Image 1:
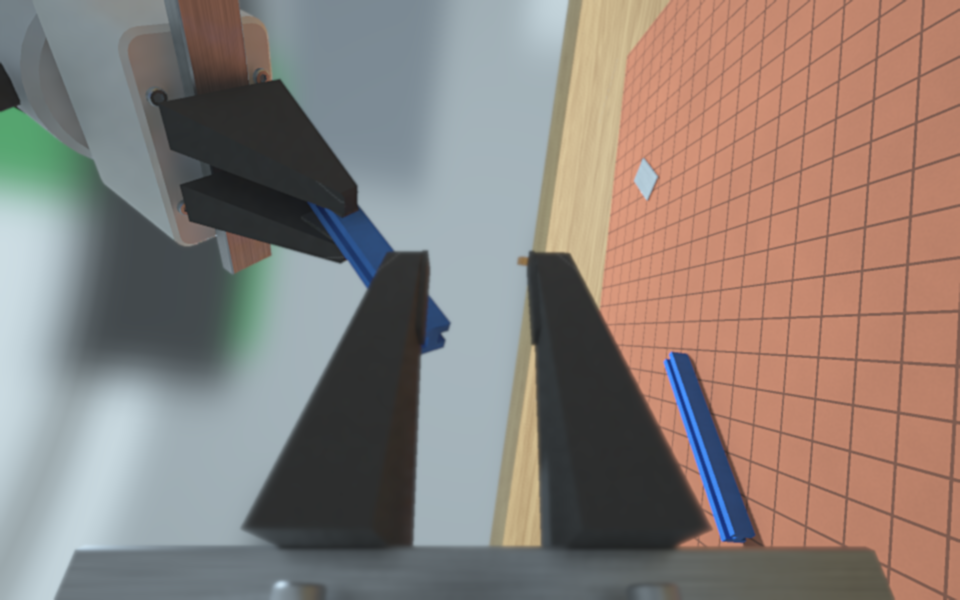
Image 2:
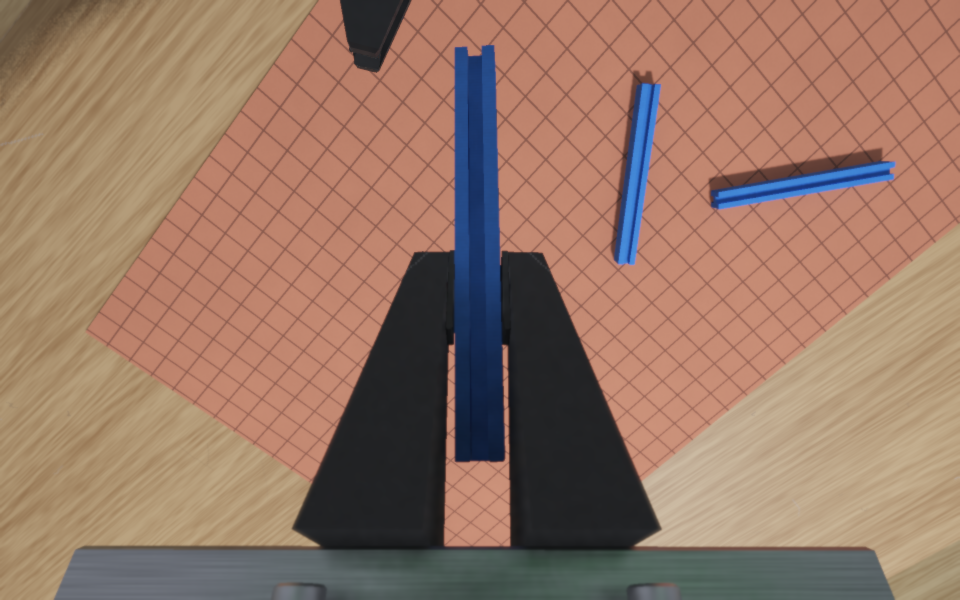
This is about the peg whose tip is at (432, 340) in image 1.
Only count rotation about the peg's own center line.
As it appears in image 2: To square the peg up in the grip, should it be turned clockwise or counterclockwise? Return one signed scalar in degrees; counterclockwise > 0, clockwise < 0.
-4.2
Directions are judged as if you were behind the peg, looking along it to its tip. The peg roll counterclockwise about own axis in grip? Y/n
Yes
